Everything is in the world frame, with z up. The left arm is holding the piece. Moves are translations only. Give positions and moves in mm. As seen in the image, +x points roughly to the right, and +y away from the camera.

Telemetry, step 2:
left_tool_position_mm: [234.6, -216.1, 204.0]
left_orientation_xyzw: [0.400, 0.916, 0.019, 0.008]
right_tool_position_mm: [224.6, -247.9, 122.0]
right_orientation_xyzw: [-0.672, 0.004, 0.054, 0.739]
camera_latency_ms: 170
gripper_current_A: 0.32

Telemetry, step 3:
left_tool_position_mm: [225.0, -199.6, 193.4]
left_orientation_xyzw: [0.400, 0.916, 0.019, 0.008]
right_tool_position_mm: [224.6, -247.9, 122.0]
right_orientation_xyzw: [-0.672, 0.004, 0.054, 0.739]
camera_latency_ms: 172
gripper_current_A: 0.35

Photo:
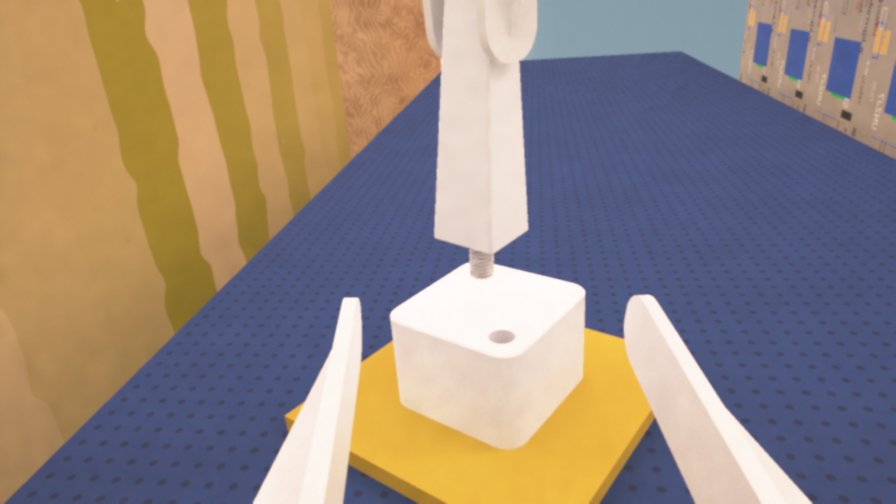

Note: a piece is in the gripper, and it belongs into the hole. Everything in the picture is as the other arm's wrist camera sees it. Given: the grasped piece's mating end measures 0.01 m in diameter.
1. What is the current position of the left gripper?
[225.0, -199.6, 193.4]

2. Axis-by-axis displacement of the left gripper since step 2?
[-9.6, 16.5, -10.6]

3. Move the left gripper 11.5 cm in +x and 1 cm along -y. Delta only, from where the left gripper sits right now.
[115.0, -10.0, 0.0]

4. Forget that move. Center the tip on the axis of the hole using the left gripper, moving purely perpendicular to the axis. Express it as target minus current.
[7.0, -4.3, 0.0]
